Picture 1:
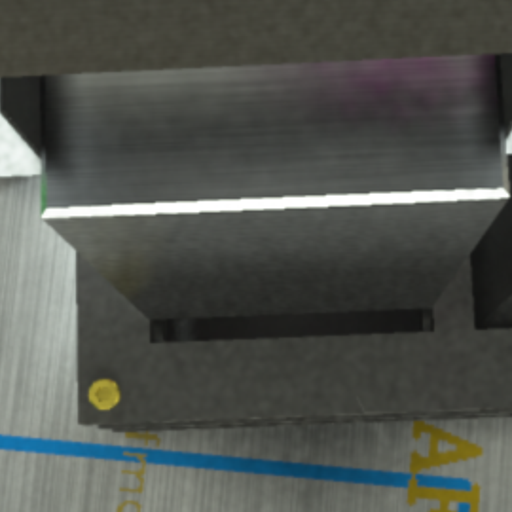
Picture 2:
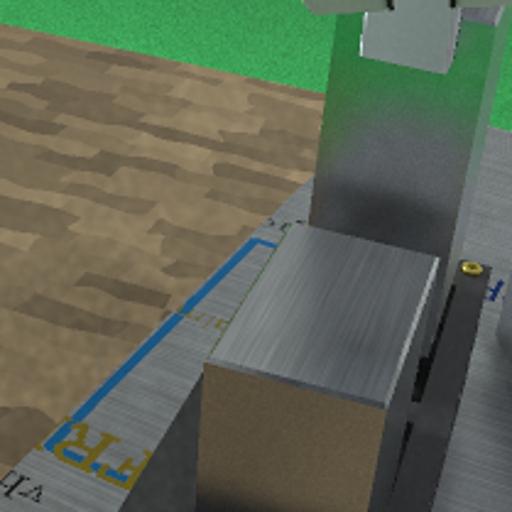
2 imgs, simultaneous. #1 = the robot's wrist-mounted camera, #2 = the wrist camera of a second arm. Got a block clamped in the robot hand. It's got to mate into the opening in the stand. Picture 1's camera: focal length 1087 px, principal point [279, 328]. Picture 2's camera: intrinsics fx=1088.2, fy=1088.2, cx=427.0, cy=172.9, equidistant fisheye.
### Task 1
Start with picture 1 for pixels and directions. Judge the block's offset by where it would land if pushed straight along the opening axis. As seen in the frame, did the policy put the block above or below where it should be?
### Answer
Above
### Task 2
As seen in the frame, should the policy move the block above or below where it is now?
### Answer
Below
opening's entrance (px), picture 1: [288, 249]
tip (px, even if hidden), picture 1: [286, 230]
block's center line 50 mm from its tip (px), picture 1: [277, 150]
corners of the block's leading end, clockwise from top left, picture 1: [149, 157], [417, 145], [426, 304], [153, 316]
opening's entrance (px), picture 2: [373, 323]
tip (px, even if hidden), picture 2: [384, 287]
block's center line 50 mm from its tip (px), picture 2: [416, 104]
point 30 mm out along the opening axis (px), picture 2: [391, 221]
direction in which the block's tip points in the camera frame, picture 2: [-0.17, 0.88, 0.44]
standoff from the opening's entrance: 1.14 cm
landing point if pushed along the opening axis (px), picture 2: [377, 324]
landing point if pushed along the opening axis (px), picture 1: [287, 243]
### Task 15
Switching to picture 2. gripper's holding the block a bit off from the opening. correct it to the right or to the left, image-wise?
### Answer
to the left
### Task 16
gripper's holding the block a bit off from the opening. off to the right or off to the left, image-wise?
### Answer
to the right
